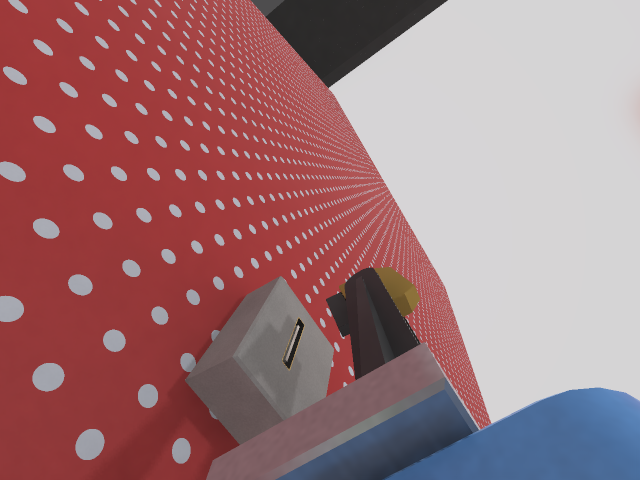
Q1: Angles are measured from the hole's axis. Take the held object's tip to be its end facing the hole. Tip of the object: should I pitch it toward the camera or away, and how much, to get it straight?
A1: Away, 20.8°

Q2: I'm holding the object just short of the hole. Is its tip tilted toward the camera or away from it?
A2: Toward the camera.

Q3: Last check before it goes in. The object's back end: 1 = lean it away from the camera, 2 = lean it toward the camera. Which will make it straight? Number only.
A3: 2

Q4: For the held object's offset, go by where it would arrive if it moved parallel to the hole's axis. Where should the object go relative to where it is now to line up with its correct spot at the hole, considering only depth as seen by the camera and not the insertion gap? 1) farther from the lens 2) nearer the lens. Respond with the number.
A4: 1

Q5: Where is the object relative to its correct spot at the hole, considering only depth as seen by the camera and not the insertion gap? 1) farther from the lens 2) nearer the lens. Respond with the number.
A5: 2

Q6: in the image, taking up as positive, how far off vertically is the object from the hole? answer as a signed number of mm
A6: +2.4 mm

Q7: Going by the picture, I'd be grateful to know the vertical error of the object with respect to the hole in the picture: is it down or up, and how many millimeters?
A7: Up, 2.4 mm

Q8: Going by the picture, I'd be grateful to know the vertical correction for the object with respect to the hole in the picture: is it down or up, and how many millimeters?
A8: Down, 2.4 mm
